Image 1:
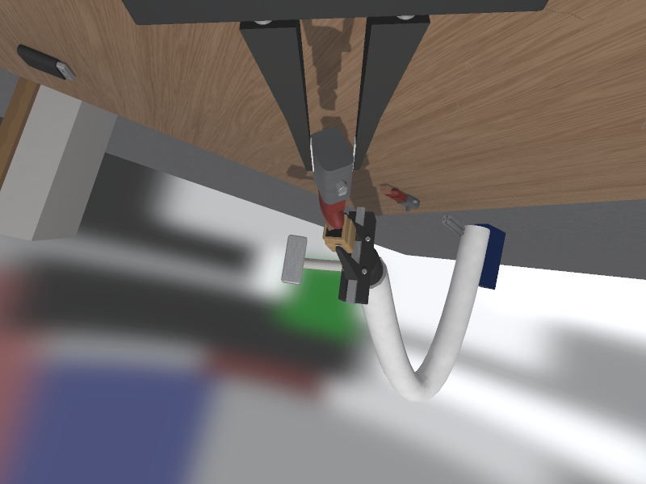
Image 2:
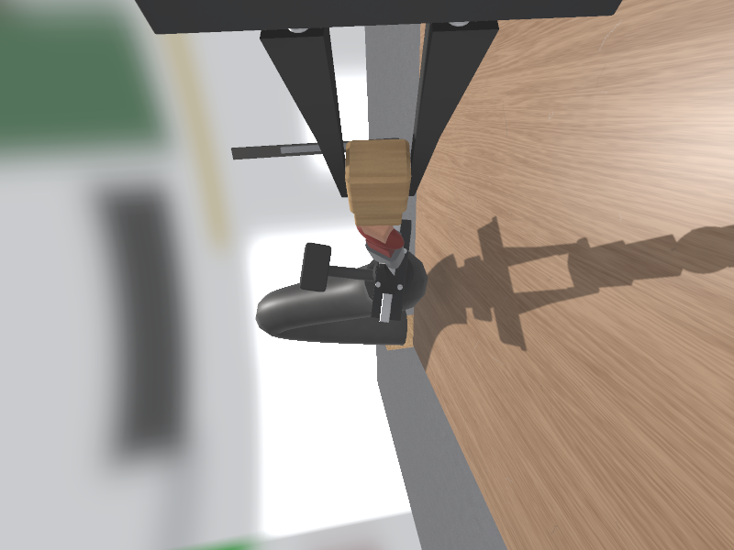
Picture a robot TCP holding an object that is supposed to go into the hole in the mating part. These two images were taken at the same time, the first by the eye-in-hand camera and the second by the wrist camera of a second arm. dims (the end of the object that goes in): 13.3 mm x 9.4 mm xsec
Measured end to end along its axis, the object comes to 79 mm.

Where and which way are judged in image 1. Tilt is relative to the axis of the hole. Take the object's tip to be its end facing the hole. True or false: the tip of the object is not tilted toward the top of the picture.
True
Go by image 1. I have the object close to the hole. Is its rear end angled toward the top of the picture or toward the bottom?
Top
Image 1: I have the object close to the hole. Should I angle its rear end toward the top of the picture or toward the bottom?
Bottom
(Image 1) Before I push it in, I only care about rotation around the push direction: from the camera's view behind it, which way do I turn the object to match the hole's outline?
Clockwise
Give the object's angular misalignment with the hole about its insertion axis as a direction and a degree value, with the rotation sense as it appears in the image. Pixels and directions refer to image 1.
anticlockwise 30 deg
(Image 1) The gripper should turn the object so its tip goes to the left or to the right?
So the tip goes to the right.
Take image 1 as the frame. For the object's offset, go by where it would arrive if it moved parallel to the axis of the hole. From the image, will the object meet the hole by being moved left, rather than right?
Yes
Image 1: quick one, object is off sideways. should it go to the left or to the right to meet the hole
to the left
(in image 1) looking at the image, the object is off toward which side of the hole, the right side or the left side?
the right side
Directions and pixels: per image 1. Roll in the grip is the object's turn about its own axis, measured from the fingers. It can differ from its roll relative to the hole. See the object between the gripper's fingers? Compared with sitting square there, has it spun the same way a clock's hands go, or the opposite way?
It has spun the opposite way to a clock's hands, by 21°.
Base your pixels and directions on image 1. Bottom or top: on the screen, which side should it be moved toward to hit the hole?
top
